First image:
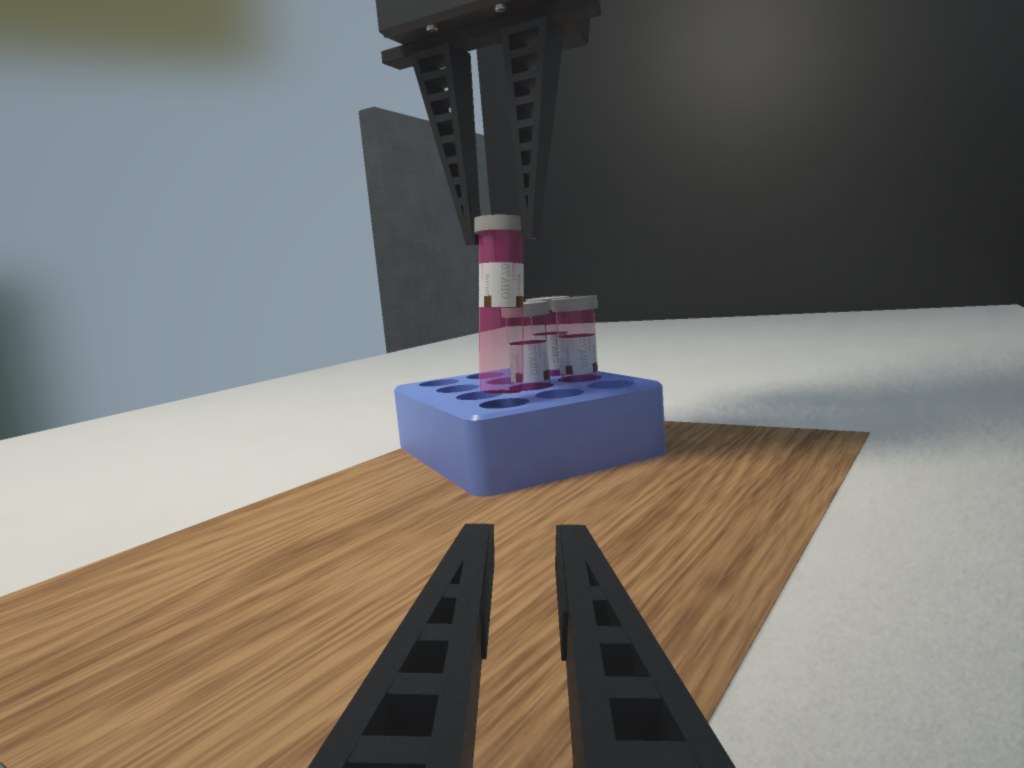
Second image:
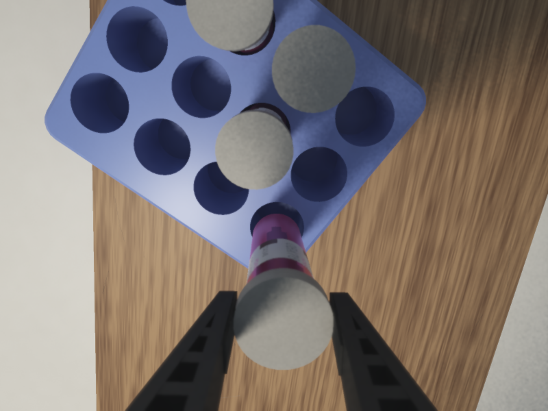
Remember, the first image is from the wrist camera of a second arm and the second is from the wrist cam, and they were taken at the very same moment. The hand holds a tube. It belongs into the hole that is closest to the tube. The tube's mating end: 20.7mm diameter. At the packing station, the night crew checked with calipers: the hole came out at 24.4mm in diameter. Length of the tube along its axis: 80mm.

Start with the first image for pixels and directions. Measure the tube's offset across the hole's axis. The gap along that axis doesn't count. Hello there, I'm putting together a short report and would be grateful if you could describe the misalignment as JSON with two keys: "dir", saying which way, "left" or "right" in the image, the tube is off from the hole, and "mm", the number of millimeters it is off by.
{"dir": "left", "mm": 0.9}
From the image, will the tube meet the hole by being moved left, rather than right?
No
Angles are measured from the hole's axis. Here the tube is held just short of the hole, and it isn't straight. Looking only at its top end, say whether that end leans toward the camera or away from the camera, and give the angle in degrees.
Away from the camera, 4°
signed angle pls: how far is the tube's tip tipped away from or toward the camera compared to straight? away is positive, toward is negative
-4°
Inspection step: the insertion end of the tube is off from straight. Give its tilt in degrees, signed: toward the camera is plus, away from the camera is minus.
4°
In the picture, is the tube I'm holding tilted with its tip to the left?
Yes
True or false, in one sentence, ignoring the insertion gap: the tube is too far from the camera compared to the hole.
False, it is not too far from the camera.
